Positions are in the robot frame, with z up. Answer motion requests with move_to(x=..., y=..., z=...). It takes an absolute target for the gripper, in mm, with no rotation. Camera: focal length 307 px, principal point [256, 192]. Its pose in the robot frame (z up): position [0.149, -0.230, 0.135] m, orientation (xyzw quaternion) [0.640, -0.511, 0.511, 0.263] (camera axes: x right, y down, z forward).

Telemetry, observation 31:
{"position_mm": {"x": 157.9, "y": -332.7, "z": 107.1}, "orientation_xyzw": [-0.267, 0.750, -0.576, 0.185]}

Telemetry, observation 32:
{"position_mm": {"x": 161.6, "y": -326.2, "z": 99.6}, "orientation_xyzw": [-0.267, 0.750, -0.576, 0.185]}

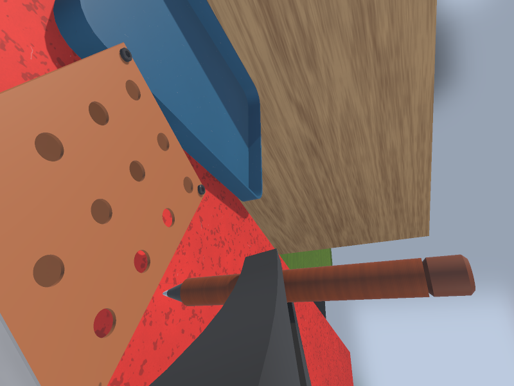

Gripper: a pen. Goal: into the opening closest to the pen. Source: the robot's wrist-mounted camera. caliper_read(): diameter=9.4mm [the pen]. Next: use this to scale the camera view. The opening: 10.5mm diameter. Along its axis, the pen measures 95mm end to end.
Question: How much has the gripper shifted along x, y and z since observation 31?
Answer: {"x": 3.7, "y": 6.5, "z": -7.5}
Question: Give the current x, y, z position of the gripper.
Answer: {"x": 161.6, "y": -326.2, "z": 99.6}
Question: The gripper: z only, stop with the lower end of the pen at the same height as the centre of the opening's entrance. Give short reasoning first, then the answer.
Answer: Now at {"x": 161.6, "y": -326.2, "z": 99.6}
Move by {"x": 0.0, "y": 0.0, "z": -25.3}
x: 161.6 + 0.0 = 161.6
y: -326.2 + 0.0 = -326.2
z: 99.6 - 25.3 = 74.3
Final answer: move_to(x=161.6, y=-326.2, z=74.3)
